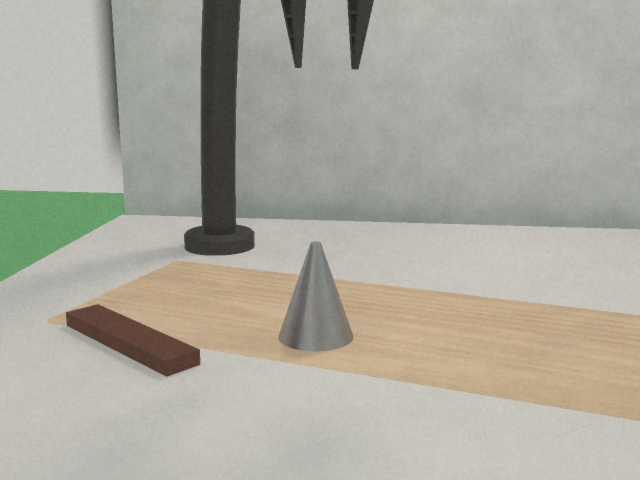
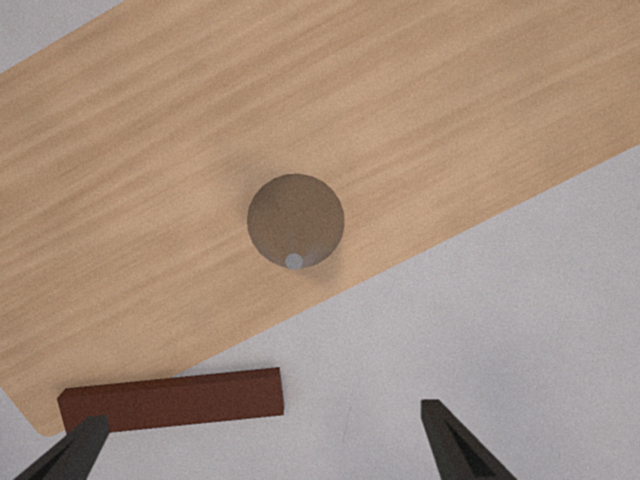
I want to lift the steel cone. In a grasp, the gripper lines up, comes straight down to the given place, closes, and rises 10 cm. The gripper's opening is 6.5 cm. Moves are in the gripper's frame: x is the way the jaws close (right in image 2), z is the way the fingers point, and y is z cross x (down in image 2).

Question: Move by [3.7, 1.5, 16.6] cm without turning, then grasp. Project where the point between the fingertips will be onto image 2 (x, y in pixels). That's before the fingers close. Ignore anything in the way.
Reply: [355, 249]

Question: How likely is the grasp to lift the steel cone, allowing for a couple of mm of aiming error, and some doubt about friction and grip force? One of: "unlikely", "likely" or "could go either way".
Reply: unlikely
